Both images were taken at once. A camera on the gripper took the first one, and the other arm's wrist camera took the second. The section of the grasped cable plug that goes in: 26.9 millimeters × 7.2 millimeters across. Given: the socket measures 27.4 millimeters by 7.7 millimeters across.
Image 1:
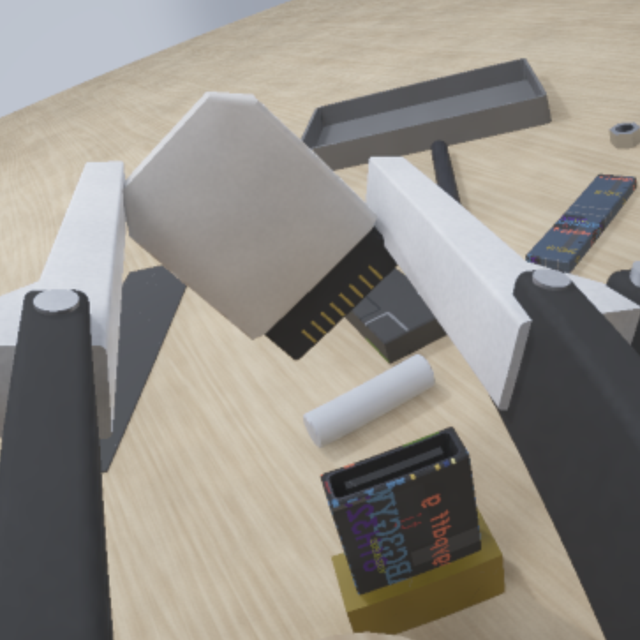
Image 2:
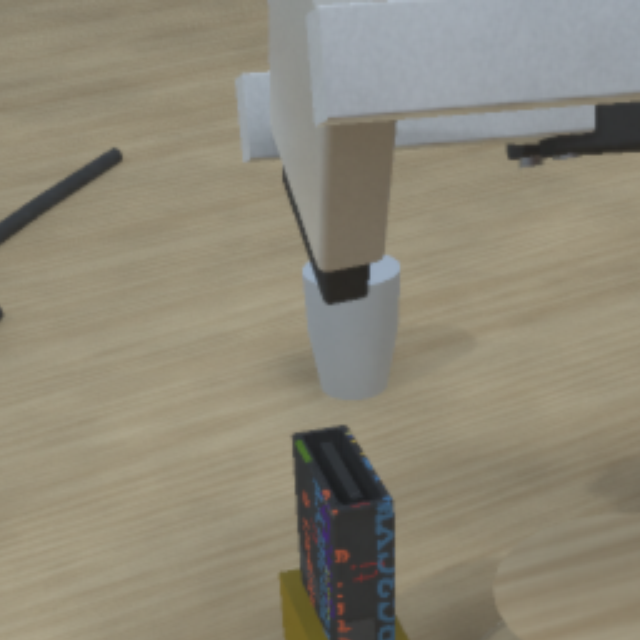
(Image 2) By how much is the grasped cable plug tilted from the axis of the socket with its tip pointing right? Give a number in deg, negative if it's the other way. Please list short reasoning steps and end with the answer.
Tip at [324, 236]
20 mm back along its center line: [327, 133]
If it were straight, that would be at [318, 98]
The difference has a component of 7.7 px right
At about 6.9 px/mm, that's 7.7 / 6.9 = 1.1 mm
Its upper end leans asin(1.1 / 20) = 3° that way, so its tip points left
=> -3
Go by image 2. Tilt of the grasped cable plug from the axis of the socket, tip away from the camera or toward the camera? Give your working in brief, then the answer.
If it were straight, the grasped cable plug would be seen about 71° from end-on
It's seen about 44° from end-on
Its upper end leans 71 - 44 = 27° toward the camera, so its tip points away from the camera
=> Away
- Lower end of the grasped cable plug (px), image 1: [346, 304]
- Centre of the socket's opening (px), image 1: [393, 465]
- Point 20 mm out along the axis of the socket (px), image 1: [375, 394]
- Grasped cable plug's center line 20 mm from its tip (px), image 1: [268, 233]
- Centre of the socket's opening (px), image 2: [340, 465]
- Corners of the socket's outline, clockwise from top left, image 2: [301, 435], [340, 428], [383, 498], [340, 506]
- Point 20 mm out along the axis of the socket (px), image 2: [336, 359]
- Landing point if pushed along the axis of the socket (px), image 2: [334, 468]
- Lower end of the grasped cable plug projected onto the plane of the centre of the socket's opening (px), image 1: [388, 462]
